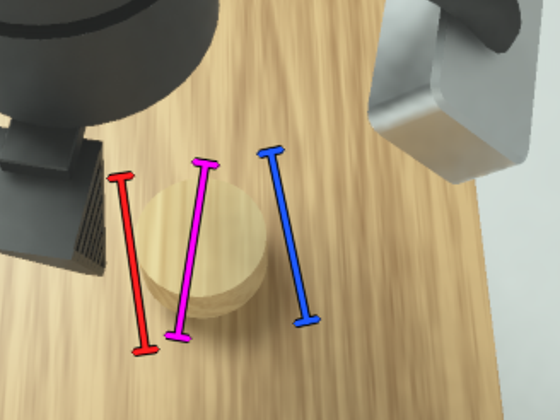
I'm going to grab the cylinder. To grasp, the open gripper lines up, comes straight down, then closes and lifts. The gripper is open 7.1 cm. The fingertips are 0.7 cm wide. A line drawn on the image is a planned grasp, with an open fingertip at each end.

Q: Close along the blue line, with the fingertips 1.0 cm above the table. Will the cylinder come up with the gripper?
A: No
